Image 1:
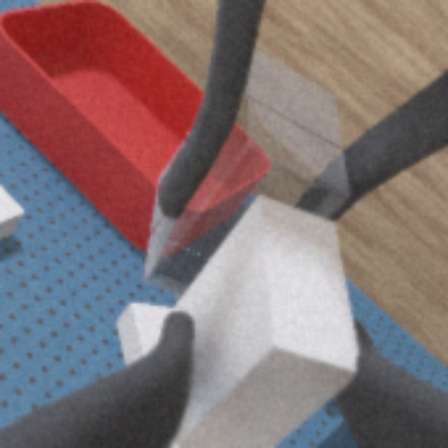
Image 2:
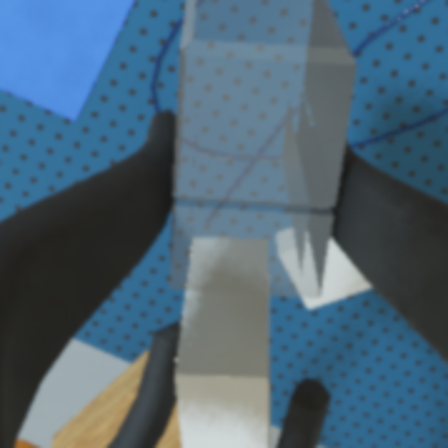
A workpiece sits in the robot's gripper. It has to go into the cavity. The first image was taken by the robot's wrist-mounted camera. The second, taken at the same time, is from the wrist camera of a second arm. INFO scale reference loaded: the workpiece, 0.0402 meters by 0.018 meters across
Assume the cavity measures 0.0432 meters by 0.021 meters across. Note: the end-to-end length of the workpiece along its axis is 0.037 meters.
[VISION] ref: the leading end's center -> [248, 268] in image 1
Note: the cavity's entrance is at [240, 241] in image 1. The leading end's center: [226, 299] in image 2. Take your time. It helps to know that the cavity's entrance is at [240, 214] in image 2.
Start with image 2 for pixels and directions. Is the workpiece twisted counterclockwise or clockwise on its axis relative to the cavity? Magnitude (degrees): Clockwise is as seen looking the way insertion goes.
Counterclockwise, 3.4°

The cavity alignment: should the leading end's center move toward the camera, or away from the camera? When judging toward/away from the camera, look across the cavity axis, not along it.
Away

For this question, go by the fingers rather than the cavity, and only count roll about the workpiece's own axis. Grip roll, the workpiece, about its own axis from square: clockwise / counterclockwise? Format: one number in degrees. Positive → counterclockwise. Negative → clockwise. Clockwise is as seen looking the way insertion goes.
-25.4

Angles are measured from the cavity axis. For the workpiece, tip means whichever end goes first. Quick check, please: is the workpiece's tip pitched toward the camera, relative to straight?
Yes
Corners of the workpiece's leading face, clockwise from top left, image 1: [259, 194], [334, 222], [240, 329], [173, 308]
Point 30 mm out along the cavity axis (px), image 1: [238, 330]
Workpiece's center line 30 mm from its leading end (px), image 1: [257, 382]
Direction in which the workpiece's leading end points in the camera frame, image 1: [0.00, -0.76, 0.65]
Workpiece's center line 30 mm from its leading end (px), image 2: [231, 392]
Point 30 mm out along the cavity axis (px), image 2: [230, 321]
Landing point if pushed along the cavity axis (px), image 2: [232, 233]
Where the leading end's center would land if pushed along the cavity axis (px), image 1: [249, 219]

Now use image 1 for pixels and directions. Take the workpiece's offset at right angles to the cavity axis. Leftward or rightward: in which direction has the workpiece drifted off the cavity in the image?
Rightward

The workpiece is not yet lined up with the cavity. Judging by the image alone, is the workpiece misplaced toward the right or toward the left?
Toward the right

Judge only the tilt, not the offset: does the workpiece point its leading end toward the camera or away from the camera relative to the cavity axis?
Toward

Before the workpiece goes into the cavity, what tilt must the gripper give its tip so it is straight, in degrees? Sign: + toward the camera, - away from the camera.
-6.4°
